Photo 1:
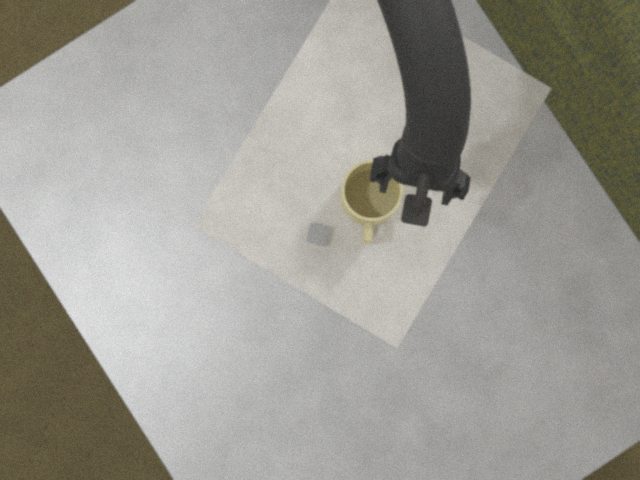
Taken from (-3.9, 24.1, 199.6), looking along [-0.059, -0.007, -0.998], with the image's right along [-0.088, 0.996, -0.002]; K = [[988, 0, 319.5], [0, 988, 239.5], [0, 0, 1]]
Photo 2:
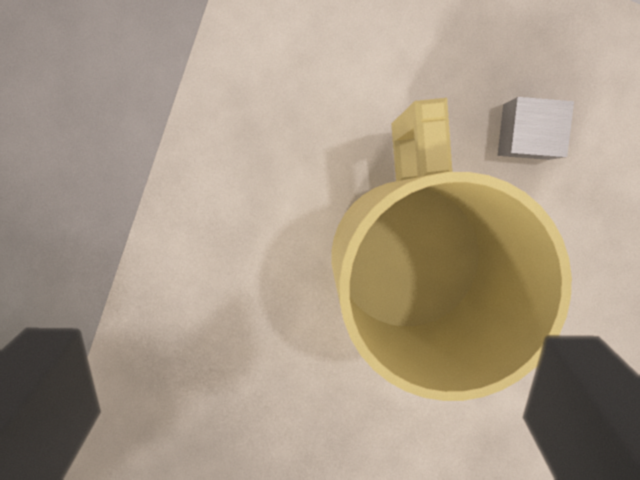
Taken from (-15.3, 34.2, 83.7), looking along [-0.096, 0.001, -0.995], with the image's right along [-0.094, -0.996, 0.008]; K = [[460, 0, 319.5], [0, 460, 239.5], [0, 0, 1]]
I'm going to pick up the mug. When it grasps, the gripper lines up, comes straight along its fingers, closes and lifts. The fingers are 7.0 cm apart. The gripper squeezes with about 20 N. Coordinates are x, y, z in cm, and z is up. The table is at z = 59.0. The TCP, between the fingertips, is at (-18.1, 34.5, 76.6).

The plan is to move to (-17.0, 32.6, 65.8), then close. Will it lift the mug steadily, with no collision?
Yes

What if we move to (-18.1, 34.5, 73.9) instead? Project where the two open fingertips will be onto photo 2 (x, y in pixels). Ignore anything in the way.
(152, 325) and (474, 329)

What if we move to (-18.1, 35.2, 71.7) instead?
(155, 304) and (419, 308)
